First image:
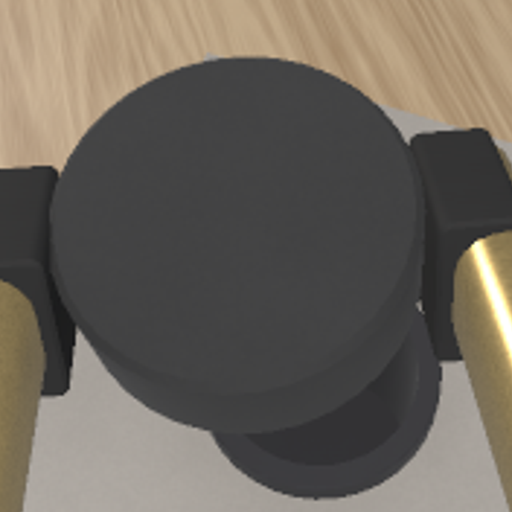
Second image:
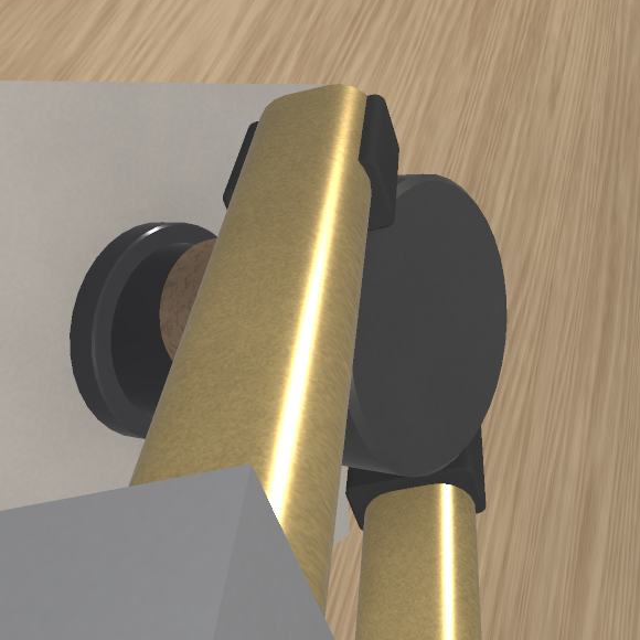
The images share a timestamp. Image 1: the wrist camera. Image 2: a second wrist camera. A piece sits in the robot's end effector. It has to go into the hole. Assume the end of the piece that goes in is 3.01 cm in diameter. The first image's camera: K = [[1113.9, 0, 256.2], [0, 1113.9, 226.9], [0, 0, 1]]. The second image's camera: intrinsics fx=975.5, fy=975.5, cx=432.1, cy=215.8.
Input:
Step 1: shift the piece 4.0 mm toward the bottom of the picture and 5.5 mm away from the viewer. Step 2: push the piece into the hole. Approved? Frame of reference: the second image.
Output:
No. Swing the piece's tail end 3° away from the viewer, pivoting on its leading end. Then make that move, and push it straight in.
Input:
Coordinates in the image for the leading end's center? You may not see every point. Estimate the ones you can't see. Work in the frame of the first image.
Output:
(270, 349)
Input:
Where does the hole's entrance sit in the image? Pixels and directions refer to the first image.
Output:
(317, 367)
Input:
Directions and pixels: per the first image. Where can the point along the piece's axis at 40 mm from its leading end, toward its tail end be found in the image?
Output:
(236, 223)
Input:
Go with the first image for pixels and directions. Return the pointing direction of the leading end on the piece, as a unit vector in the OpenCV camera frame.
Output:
[0.11, 0.45, 0.89]
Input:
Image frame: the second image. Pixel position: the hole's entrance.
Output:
(180, 331)
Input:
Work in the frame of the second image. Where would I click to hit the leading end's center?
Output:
(214, 310)
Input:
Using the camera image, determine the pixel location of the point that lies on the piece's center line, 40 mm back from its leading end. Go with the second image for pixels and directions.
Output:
(416, 322)
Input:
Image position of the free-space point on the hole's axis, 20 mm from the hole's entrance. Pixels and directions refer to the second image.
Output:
(269, 339)
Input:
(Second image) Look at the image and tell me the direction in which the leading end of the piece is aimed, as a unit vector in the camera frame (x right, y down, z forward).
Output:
[-0.84, 0.01, 0.54]
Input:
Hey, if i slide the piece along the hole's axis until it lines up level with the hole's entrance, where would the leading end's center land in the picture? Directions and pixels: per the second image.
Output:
(159, 305)
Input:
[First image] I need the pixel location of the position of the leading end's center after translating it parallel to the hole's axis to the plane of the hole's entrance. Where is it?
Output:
(275, 380)
